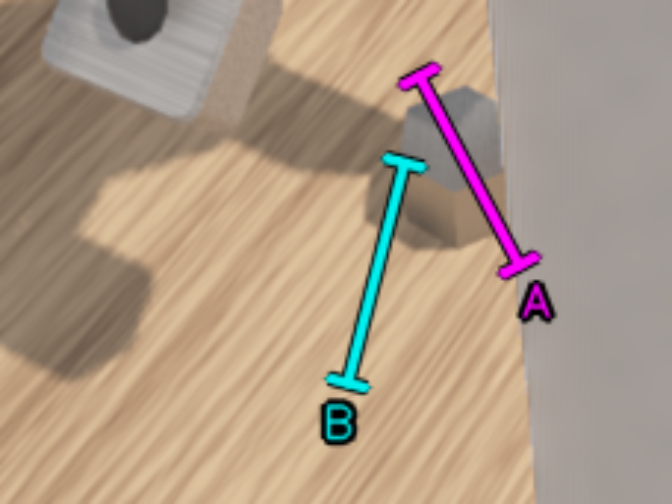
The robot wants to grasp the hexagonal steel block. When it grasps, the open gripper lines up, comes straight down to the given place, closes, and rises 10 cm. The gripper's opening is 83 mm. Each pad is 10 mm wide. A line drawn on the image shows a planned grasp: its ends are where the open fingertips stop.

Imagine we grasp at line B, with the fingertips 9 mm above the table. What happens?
A finger hits the hexagonal steel block on the way in.
